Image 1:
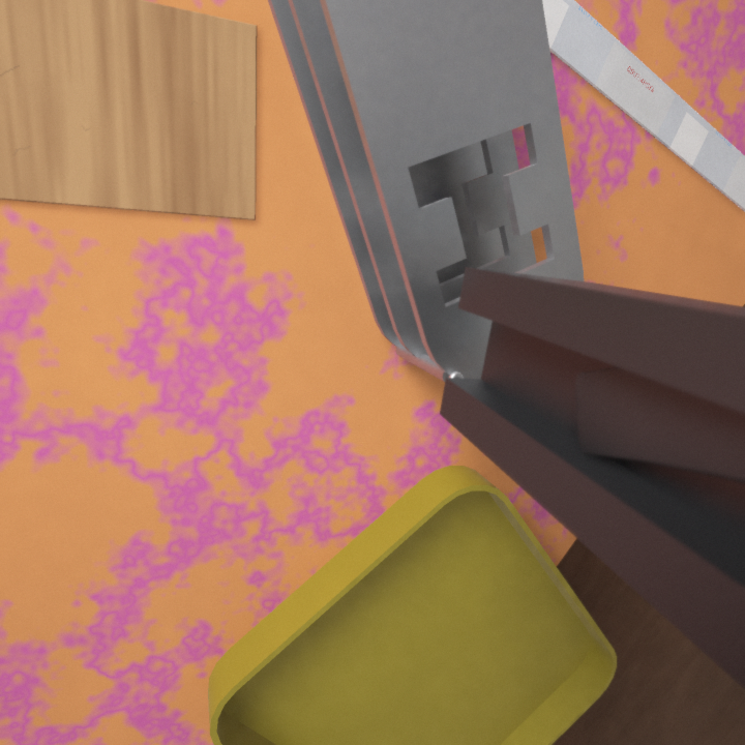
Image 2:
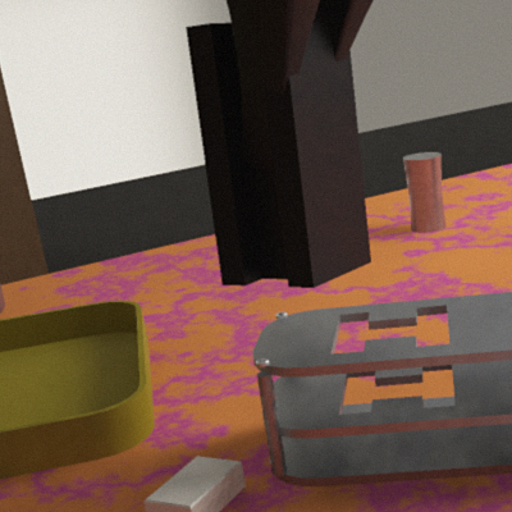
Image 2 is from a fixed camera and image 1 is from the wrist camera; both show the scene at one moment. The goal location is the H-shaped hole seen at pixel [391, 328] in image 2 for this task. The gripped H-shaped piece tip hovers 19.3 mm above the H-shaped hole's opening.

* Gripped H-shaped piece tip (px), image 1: (517,348)
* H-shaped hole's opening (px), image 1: (487,217)
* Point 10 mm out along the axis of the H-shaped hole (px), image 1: (508,215)
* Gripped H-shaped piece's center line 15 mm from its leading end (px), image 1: (552,363)
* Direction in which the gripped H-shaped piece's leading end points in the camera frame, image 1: [-0.27, -0.29, 0.92]
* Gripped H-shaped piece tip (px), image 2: (298,273)
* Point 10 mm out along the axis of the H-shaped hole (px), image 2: (388,301)
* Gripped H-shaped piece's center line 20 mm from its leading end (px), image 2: (291,217)
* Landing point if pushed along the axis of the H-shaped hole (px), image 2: (305,324)
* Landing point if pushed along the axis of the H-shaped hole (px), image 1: (477,334)
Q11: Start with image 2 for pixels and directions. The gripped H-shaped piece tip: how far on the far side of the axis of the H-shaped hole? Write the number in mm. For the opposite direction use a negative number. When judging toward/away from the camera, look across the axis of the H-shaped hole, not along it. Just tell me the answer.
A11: 15.3
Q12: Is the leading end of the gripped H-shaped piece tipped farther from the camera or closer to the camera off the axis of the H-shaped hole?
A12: Closer
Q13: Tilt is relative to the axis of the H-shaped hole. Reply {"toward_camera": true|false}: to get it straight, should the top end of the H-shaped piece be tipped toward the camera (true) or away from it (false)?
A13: {"toward_camera": true}
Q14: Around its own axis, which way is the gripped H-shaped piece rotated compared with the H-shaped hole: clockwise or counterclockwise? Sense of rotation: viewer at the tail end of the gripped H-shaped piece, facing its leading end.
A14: Clockwise
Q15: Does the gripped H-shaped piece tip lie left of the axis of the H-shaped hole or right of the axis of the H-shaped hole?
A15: Left
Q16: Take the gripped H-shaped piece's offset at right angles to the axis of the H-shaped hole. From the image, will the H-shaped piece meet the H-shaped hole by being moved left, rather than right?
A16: No
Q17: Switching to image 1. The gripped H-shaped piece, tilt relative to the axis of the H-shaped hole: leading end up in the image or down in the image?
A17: Up
